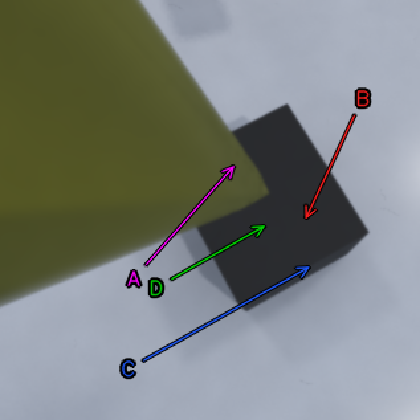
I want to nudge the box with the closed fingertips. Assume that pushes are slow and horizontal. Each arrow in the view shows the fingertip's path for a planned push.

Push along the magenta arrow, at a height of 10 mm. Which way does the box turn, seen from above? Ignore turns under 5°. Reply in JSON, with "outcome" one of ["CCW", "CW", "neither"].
{"outcome": "CW"}
